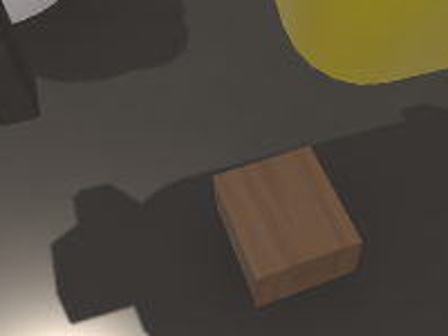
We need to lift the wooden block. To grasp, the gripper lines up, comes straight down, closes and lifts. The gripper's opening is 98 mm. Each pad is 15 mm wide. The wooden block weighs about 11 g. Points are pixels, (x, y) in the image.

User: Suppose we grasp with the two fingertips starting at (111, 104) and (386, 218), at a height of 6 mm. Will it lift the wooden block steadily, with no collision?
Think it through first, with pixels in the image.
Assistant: Way in: clear.
The fingers overlap it by 10 mm from their tips.
They meet a corner or a slope.
That's too steep for friction to hold.
Answer: No.
